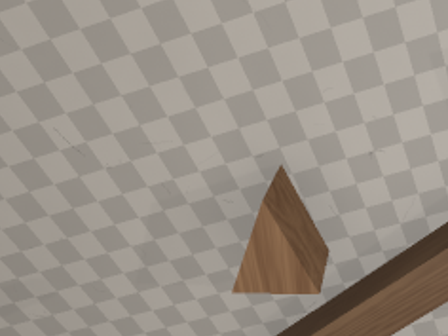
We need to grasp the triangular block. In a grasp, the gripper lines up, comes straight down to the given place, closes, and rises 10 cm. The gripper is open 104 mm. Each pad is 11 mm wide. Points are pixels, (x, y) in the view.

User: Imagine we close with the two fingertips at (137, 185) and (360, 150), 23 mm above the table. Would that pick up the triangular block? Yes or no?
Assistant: No
